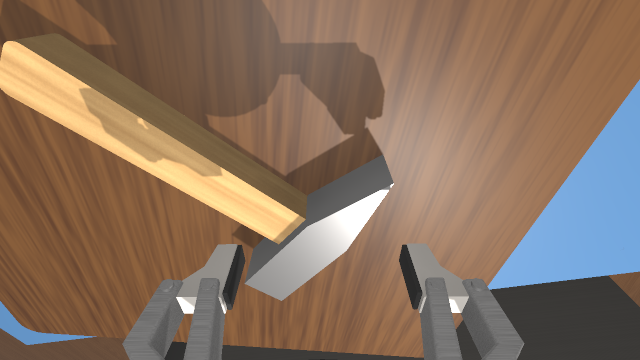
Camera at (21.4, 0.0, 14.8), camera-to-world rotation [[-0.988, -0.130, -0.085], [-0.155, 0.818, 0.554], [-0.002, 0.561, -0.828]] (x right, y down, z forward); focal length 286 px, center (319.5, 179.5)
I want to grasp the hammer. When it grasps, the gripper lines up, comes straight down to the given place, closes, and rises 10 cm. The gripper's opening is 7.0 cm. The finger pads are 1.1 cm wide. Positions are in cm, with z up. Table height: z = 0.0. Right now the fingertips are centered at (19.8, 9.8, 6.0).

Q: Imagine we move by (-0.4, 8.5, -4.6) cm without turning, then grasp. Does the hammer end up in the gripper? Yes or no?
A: No
